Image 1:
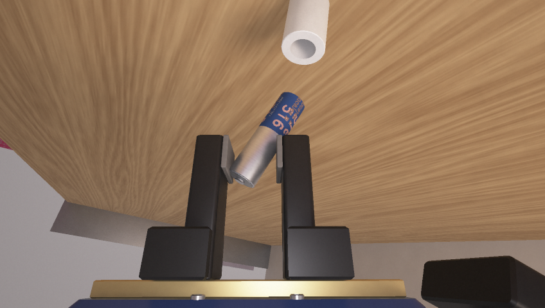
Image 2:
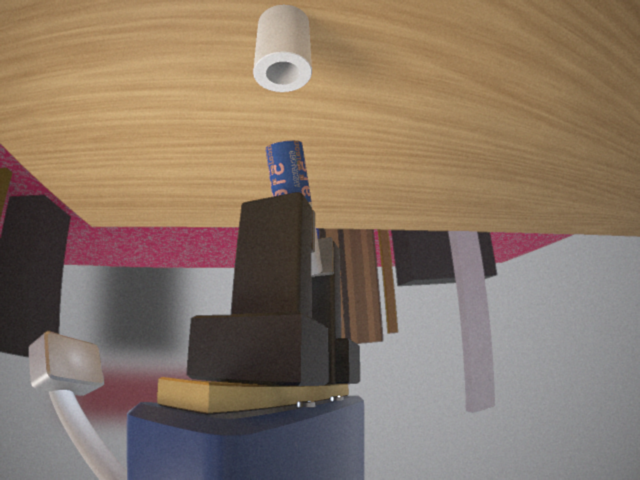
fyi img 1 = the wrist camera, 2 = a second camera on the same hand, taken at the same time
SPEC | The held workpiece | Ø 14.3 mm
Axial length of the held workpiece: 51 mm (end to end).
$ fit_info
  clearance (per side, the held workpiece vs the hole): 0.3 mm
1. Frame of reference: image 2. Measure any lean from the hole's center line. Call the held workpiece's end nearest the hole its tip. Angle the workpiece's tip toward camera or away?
away

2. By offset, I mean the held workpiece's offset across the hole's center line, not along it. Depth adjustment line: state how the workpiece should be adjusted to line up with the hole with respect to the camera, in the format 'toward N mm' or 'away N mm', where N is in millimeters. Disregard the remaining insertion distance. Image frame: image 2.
toward 1 mm

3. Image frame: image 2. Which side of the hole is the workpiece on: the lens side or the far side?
the far side

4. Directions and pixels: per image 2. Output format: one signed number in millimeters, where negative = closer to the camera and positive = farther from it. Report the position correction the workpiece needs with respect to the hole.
-1

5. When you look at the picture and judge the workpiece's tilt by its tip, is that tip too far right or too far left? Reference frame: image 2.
The tip is too far left.

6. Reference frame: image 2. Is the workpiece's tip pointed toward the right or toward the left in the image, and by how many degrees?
Toward the left, 8°
